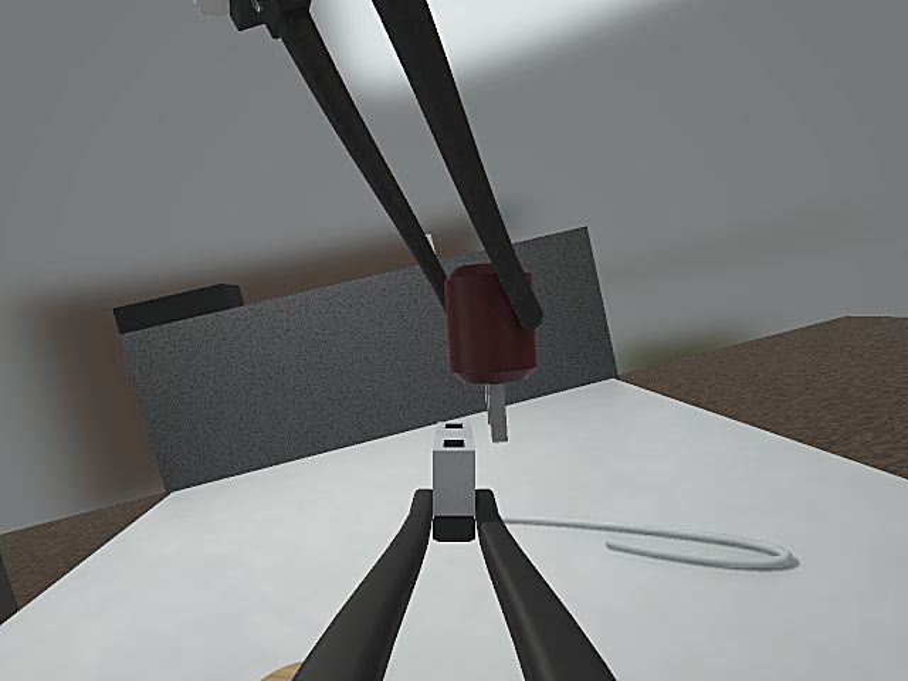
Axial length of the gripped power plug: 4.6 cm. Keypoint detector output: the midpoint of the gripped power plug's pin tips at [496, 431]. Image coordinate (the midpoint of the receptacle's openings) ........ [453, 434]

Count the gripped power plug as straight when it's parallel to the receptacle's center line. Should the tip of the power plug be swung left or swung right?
It should be swung left.
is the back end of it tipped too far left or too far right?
left
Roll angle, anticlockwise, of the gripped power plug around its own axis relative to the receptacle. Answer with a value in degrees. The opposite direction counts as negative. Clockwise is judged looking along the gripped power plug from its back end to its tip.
-2
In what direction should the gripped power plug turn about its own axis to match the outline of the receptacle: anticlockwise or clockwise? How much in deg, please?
Anticlockwise, 2 deg
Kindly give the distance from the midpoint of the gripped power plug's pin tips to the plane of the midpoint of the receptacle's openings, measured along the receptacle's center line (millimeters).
1.1 mm
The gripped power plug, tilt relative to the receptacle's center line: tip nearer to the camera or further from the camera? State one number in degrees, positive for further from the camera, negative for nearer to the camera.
0
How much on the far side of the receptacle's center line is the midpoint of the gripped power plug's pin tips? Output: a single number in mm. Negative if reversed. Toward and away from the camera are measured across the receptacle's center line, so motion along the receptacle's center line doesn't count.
-0.4
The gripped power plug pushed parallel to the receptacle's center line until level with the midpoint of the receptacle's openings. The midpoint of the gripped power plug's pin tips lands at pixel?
[496, 434]
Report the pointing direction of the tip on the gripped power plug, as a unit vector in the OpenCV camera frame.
[0.07, 1.00, 0.03]
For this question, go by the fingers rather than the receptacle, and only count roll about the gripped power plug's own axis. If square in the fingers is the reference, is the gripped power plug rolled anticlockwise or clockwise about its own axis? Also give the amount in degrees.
Clockwise, 26 deg
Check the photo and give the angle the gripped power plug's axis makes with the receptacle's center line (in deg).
4 deg
